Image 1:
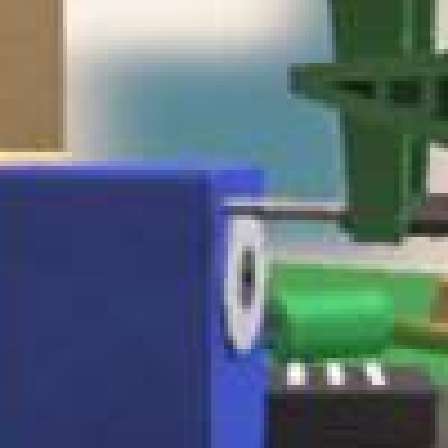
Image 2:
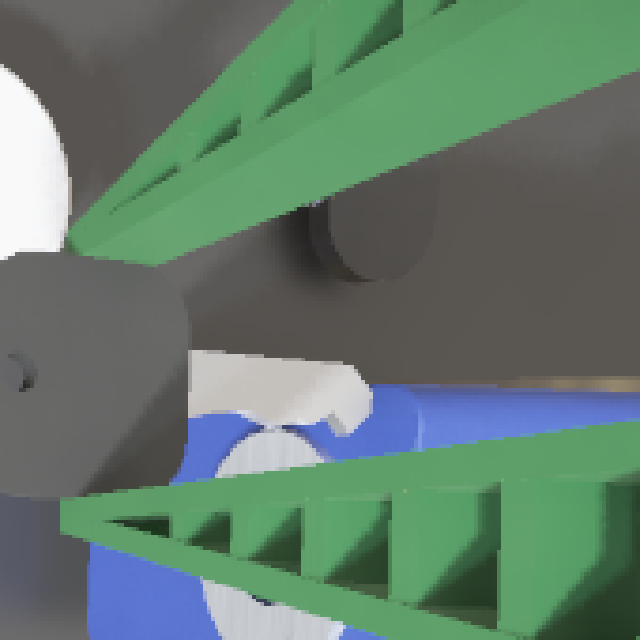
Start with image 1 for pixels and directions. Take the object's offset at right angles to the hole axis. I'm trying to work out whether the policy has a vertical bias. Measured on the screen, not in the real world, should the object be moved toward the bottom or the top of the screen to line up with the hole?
Bottom
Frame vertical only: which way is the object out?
Toward the top
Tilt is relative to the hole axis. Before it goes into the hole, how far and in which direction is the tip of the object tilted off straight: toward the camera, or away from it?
3° away from the camera
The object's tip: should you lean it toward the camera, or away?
toward
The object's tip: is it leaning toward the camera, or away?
away
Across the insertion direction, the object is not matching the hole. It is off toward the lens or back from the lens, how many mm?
Toward the lens, 21 mm.
